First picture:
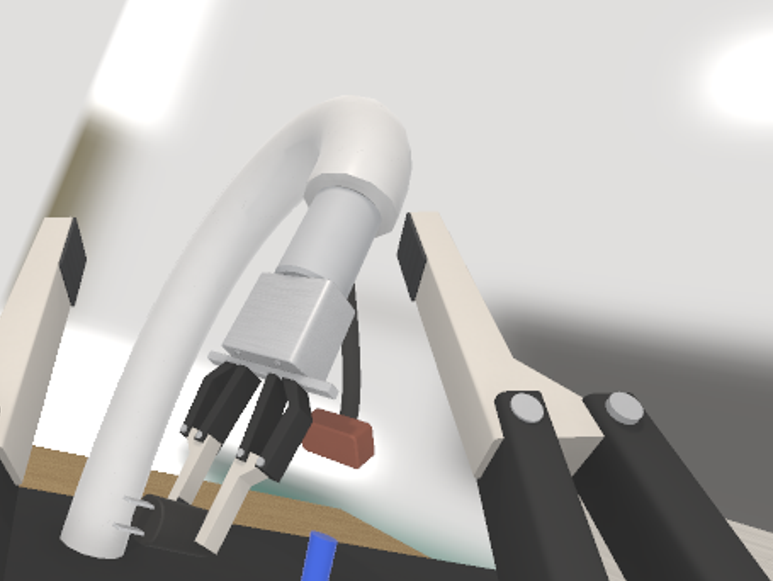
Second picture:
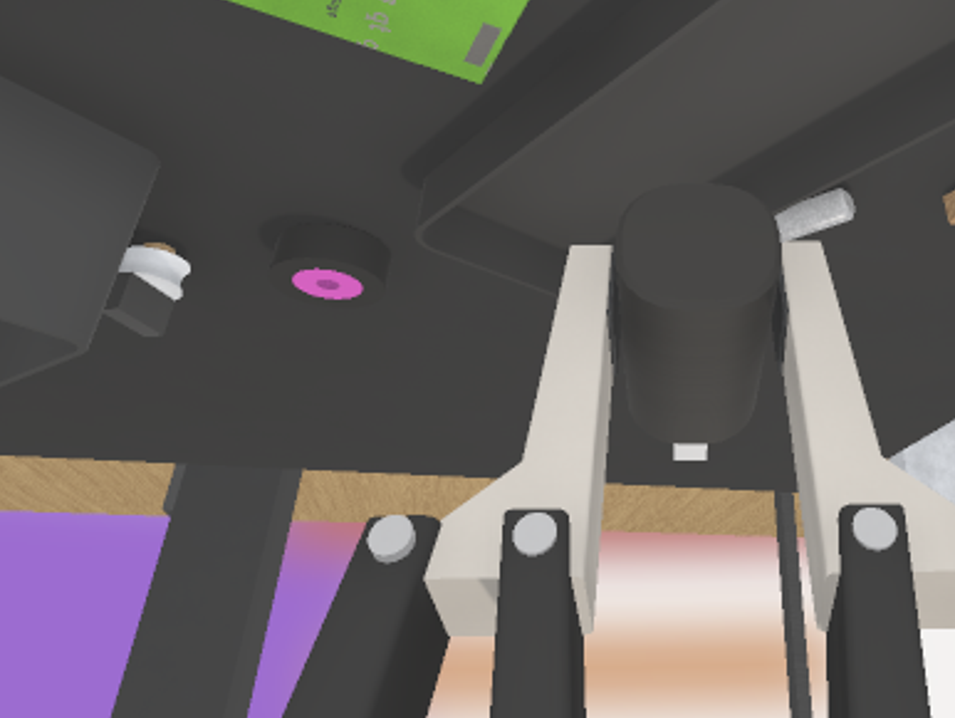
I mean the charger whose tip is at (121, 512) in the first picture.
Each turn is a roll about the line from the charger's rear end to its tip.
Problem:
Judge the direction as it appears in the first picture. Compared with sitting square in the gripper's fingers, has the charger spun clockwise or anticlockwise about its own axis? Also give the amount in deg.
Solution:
0 degrees

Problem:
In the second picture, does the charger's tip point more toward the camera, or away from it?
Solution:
away
